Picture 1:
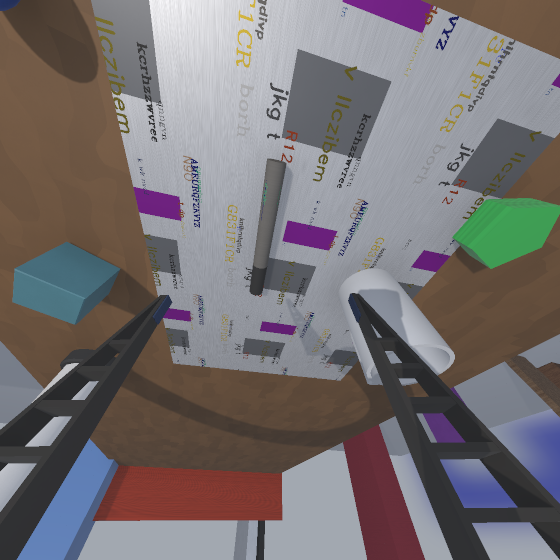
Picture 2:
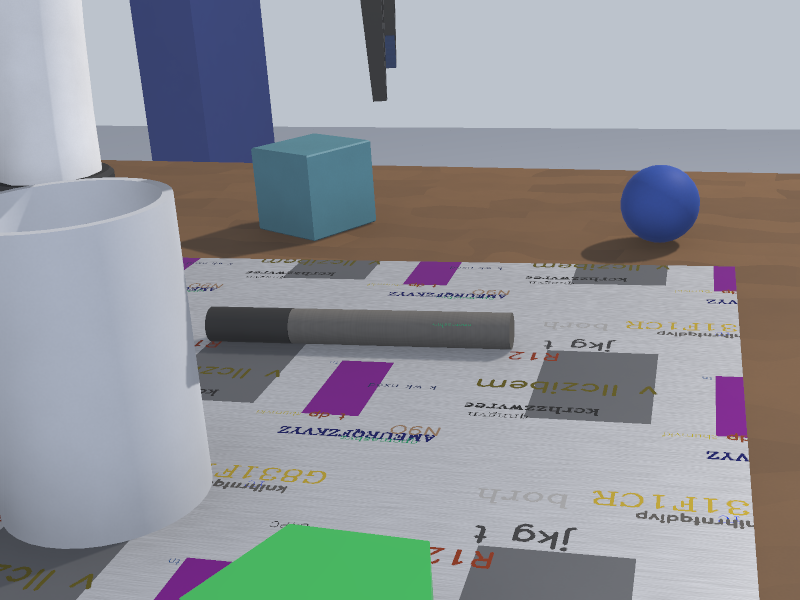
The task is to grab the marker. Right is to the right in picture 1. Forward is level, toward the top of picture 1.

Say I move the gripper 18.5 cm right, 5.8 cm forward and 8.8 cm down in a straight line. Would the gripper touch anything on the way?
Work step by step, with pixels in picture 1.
Path of the gripper's tip: (259, 297) to (535, 145)
Height above the table: 11.7 cm to 2.9 cm
Nothing is in the way.
Answer: No
